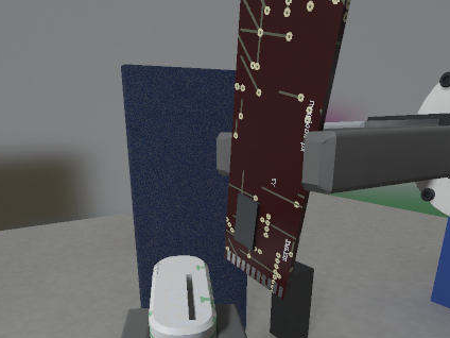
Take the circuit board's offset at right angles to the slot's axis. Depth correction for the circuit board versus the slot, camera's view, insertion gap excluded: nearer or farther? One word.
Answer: nearer

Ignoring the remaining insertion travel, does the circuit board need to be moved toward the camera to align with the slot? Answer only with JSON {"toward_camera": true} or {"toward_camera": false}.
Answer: {"toward_camera": true}

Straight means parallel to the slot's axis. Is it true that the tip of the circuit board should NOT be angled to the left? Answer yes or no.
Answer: yes

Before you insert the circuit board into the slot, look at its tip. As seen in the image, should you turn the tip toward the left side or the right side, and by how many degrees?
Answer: The right side, 2 degrees

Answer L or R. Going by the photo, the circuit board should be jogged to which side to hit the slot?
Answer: L

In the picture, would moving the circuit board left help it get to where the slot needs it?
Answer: Yes

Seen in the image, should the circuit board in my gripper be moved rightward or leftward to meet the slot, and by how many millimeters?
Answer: Leftward, 18 mm

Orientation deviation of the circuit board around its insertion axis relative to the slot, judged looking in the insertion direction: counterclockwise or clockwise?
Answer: counterclockwise

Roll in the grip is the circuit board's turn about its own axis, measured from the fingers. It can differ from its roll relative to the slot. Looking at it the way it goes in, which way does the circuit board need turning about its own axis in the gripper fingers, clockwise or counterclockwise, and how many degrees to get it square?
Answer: 10° clockwise

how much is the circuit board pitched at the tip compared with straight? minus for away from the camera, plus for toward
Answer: -10°

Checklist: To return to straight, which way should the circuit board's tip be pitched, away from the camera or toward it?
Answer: The tip should be pitched 10° toward the camera.

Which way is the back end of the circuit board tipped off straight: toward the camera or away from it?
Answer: The back end is tipped toward the camera.
